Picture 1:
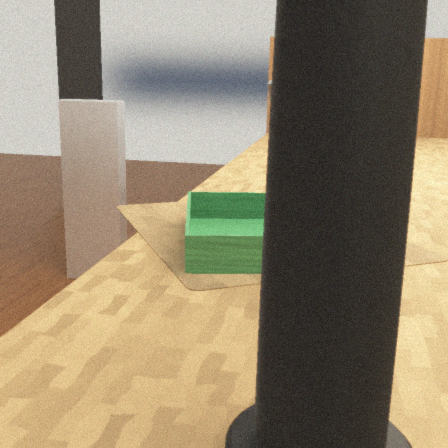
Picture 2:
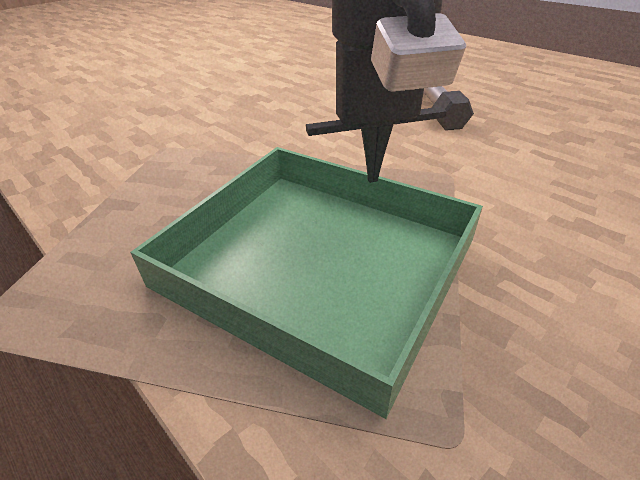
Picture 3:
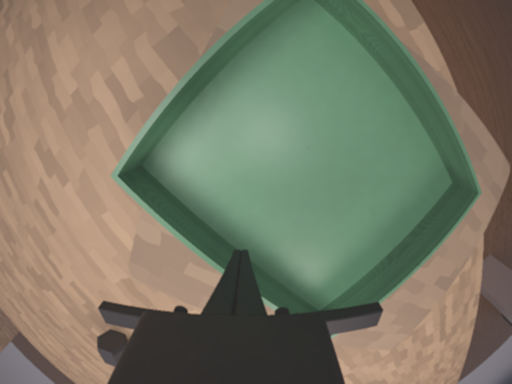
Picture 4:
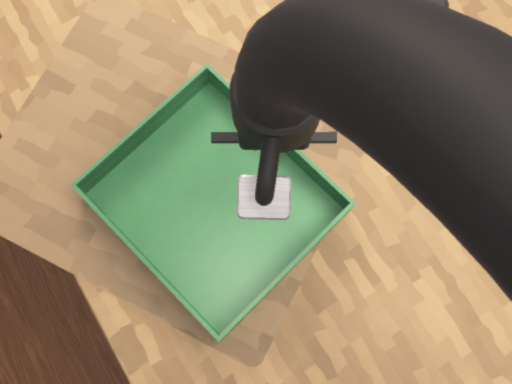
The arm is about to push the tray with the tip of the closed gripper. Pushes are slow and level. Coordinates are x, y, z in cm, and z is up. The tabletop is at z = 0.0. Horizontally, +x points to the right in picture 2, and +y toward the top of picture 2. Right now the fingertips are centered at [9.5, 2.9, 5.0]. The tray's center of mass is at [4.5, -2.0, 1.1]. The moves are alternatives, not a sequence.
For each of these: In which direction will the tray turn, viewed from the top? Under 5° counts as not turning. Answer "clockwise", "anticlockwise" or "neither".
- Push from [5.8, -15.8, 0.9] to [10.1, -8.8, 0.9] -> anticlockwise
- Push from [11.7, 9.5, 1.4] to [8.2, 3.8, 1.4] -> neither
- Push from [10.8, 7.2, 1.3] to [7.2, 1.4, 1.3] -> neither
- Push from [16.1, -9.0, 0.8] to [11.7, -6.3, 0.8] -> neither
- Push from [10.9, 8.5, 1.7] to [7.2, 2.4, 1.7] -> neither
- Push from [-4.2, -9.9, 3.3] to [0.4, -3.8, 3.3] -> clockwise
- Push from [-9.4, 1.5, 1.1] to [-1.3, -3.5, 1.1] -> anticlockwise
